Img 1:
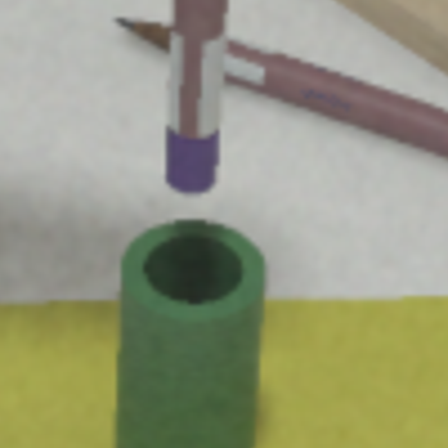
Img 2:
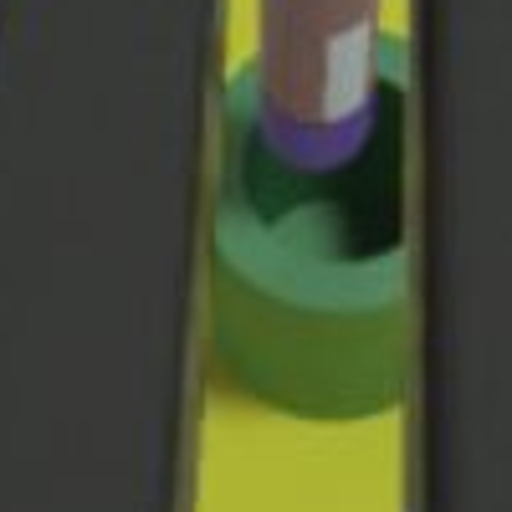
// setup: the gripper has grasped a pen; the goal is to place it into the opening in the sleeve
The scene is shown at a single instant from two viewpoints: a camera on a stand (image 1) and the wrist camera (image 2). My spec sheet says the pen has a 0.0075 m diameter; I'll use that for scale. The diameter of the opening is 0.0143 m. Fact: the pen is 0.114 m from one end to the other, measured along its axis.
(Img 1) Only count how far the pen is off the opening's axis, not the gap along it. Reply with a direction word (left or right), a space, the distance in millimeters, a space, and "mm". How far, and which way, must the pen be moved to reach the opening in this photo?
right 1 mm

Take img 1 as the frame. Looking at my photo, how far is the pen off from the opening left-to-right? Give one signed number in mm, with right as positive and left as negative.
-1 mm

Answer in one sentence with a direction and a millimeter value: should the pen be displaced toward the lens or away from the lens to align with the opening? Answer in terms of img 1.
It should be displaced 2 mm toward the lens.

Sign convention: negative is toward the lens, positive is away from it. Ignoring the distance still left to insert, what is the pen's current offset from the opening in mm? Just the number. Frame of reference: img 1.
2

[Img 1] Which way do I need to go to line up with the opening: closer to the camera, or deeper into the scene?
Closer to the camera.
